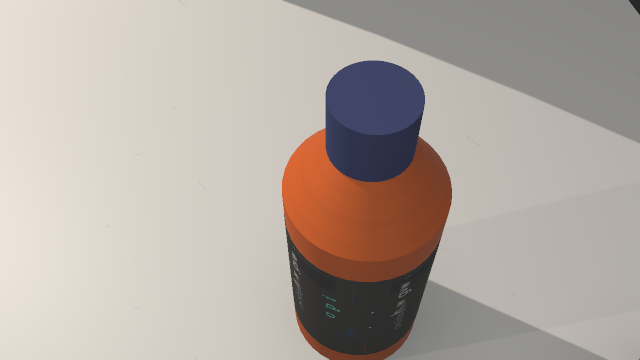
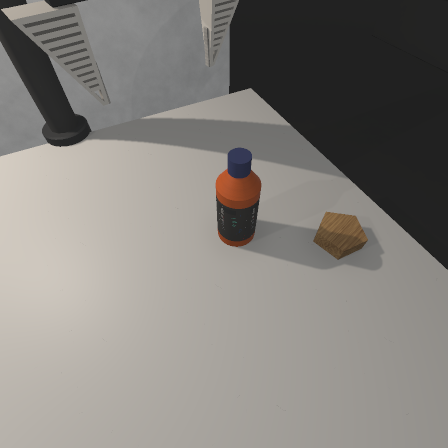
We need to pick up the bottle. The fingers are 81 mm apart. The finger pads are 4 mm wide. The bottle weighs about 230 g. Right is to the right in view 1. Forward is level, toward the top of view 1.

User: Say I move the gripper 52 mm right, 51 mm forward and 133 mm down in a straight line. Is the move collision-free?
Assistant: Yes.
